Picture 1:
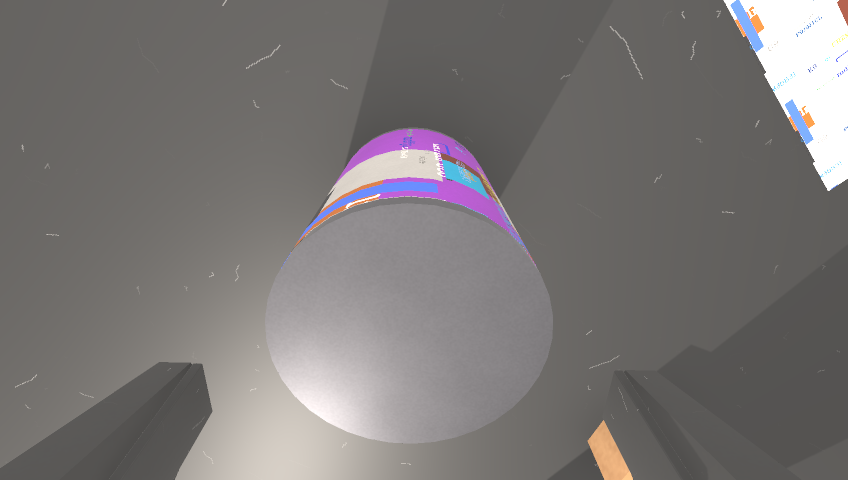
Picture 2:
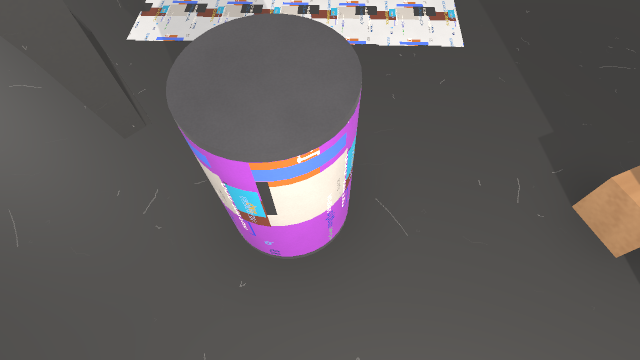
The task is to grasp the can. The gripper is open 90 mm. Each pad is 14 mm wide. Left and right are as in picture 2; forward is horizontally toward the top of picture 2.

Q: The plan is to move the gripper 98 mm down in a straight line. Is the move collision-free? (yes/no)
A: no
